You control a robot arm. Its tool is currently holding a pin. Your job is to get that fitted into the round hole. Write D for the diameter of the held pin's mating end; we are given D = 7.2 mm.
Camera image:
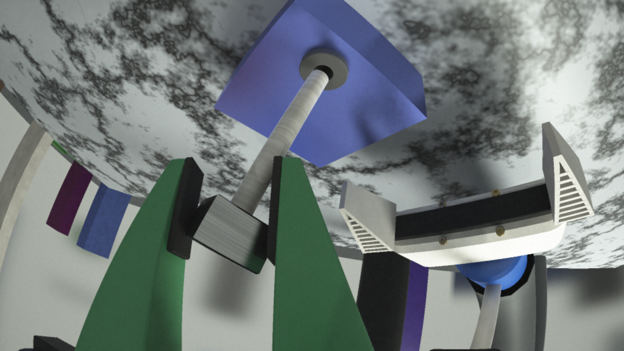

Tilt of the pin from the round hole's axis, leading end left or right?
Right

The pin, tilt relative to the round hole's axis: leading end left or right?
Right
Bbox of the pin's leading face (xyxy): [310, 69, 328, 84]

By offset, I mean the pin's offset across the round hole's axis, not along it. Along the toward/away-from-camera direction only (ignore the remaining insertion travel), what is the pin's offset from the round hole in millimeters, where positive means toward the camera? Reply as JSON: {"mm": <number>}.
{"mm": 3.8}
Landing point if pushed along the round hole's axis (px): (322, 65)
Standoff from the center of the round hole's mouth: 7.6 mm

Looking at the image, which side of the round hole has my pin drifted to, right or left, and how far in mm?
Left, 0.9 mm
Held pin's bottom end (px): (319, 77)
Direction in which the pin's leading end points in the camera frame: [0.40, -0.81, 0.43]
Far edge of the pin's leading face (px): (317, 83)
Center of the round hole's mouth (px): (323, 73)
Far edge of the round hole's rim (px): (321, 80)
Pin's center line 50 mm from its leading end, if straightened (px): (286, 201)

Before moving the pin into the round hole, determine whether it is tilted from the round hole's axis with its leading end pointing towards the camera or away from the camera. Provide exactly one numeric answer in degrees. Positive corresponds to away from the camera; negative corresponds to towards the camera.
-3

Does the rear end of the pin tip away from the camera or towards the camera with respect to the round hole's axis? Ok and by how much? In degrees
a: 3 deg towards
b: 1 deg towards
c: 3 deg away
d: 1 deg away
c
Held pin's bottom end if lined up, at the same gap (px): (319, 85)
